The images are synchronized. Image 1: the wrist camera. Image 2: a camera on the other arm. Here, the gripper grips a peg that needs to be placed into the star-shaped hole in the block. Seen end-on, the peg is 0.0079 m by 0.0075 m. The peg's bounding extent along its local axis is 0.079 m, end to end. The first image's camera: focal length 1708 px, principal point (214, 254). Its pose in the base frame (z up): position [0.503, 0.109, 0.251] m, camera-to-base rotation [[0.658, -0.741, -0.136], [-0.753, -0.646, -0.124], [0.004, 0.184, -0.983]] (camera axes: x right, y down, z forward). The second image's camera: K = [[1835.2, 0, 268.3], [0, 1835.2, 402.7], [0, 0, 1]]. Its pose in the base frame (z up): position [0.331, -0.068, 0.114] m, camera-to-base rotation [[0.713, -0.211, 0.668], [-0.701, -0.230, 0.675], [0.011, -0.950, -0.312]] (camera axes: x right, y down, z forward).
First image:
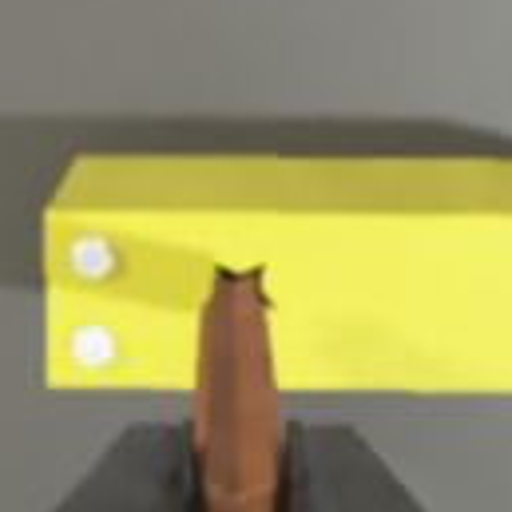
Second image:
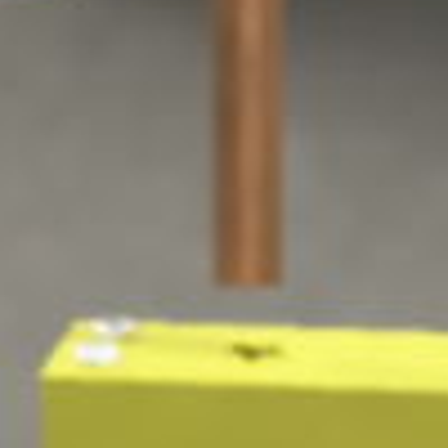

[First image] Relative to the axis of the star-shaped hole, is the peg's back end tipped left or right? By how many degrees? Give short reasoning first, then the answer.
Tip at (233, 302)
50 mm back along its center line: (236, 416)
If it were straight, that would be at (241, 427)
The difference has a component of 5.1 px left
At about 11.8 px/mm, that's 5.1 / 11.8 = 0.4 mm
Its back end leans asin(0.4 / 50) = 0° that way
Answer: 0°
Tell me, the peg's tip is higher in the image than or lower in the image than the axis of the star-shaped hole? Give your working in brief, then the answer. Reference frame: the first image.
Tip at (233, 302), star-shaped hole at (239, 296)
Gap along the axis ≈ 7.8 mm
Pushed straight in, it lands at (232, 288)
Its miss has a component of 7.7 px up in the image
Scale that way ≈ 8.29 px/mm
Offset = 7.7 / 8.29 = 0.9 mm
Answer: Higher
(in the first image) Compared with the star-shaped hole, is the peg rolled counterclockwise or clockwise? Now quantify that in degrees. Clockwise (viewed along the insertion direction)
Counterclockwise, 1°
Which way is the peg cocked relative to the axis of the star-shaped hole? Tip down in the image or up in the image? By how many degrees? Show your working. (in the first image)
Tip at (233, 302)
50 mm back along its center line: (236, 416)
If it were straight, that would be at (241, 427)
The difference has a component of 10.5 px up in the image
At about 11.39 px/mm, that's 10.5 / 11.39 = 0.9 mm
Its back end leans asin(0.9 / 50) = 1° that way, so its tip points down in the image
Answer: Down, 1°
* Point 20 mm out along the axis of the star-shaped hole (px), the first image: (243, 335)
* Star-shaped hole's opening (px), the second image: (254, 351)
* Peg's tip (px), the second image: (248, 284)
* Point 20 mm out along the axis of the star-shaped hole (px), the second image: (256, 181)
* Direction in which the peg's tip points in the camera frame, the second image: [0.00, 0.96, 0.29]
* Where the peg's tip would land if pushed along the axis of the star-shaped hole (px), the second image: (247, 349)
